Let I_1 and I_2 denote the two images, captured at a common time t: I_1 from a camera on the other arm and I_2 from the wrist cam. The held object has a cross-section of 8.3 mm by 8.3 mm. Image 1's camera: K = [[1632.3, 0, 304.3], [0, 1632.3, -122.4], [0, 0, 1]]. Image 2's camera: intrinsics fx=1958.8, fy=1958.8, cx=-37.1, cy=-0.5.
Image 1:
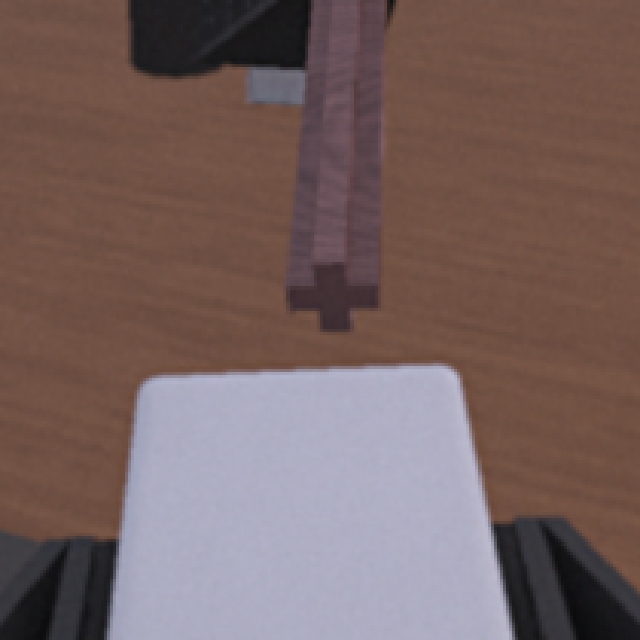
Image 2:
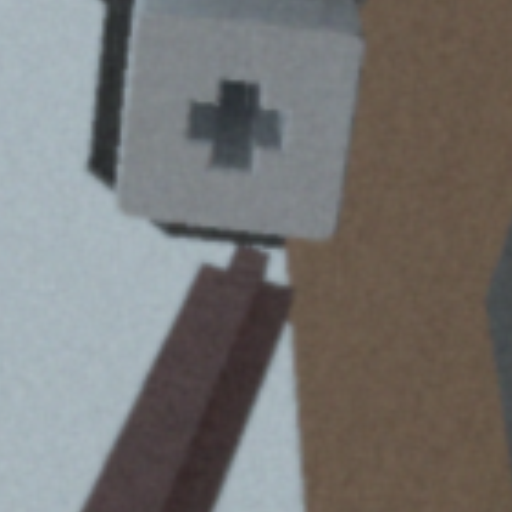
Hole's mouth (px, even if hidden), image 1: [303, 506]
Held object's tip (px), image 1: [332, 298]
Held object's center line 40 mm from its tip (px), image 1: [347, 46]
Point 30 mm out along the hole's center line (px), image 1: [295, 294]
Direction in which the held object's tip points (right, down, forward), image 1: [-0.06, 0.48, -0.88]
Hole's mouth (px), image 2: [237, 126]
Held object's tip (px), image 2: [245, 289]
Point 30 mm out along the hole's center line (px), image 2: [245, 254]
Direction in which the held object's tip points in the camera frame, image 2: [0.34, -0.36, 0.87]
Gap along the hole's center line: 29.9 mm
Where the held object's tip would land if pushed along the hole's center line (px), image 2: [238, 157]
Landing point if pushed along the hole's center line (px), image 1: [349, 509]
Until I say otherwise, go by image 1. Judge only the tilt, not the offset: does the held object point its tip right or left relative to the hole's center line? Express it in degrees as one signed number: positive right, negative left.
-5
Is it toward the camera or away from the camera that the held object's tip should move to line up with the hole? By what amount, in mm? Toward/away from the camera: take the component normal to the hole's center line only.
Toward, 0.5 mm
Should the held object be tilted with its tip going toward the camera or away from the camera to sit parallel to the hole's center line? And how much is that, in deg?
Toward, 13°
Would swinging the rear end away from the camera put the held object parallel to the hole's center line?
Yes
